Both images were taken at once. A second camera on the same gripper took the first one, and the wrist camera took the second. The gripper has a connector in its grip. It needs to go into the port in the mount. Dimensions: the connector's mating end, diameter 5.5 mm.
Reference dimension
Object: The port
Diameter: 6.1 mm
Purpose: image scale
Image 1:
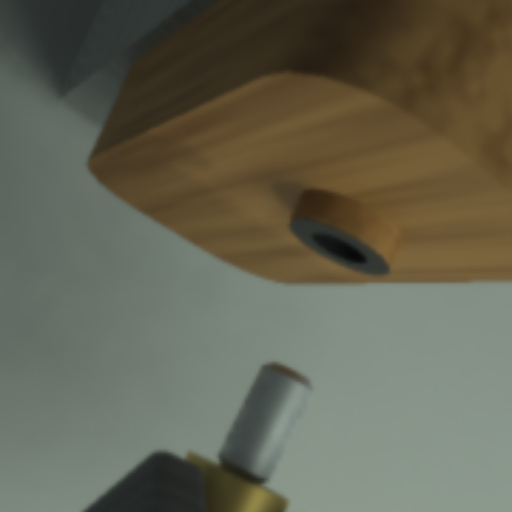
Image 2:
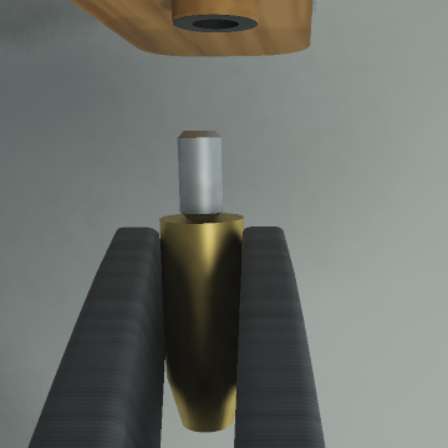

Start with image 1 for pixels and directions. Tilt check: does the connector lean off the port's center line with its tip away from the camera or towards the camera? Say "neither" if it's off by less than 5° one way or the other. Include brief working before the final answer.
If it were straight, the connector would be seen about 82° from end-on
It's seen about 85° from end-on
Its rear end leans 85 - 82 = 3° away from the camera, so its tip points towards the camera
Final answer: neither
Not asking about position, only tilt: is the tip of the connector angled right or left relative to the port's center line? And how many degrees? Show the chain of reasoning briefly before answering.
Tip at (291, 371)
10 mm back along its center line: (244, 466)
If it were straight, that would be at (246, 467)
The difference has a component of 2.7 px left
At about 10.64 px/mm, that's 2.7 / 10.64 = 0.3 mm
Its rear end leans asin(0.3 / 10) = 2° that way, so its tip points right
Final answer: Right, 2°
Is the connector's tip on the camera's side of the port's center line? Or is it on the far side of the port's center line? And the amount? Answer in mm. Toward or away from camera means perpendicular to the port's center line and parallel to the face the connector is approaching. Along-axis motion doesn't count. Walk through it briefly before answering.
Image 1: tip at (291, 371), port at (339, 248)
Image 2: tip at (199, 130), port at (215, 23)
Let g be the gap along the axis, d the offset away from image 1's camera, and s the offset to the right in image 1
s ≈ 0.8 mm
In image 1 it looks 11.9 mm out along the axis: 0.96 g + 0.27 d = 11.9
In image 2 it looks -2.3 mm across the axis (right is positive): 0.54 d + 0.84 s = -2.3
Solving: g = 13.9 mm, d = -5.5 mm
Final answer: Camera's side, 5.5 mm
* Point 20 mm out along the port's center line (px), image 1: (255, 429)
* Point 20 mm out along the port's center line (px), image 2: (218, 178)
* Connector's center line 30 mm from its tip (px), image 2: (206, 358)
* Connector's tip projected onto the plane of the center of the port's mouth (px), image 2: (196, 15)
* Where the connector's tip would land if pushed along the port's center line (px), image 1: (354, 237)
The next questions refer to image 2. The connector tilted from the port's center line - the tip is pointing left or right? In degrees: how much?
0°
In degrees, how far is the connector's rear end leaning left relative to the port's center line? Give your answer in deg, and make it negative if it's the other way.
0
